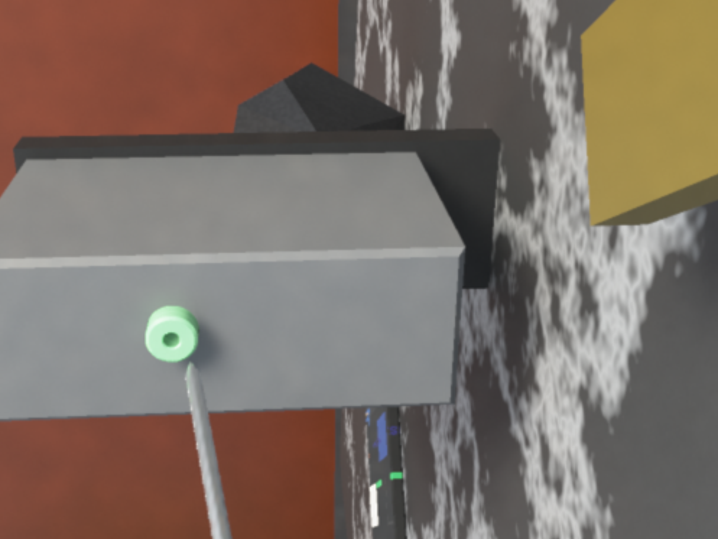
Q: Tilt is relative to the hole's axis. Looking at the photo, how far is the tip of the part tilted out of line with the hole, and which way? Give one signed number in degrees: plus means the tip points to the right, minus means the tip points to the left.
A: -9°

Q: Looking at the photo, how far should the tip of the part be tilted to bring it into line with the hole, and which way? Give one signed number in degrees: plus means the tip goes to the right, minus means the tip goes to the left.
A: 9°

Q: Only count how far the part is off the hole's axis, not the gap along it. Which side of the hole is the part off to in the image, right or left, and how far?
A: Right, 2.7 mm

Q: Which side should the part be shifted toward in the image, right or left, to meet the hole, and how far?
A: Left, 2.7 mm

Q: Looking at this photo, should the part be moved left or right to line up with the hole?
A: It should be moved left.

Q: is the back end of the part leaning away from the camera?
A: yes

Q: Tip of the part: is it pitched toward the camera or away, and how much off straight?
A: Toward, 4°

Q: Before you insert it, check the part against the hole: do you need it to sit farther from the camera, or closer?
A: Farther

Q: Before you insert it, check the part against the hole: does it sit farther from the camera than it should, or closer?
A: Closer

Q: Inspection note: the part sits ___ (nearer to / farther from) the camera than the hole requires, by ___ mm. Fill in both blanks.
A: Nearer to, 1.6 mm
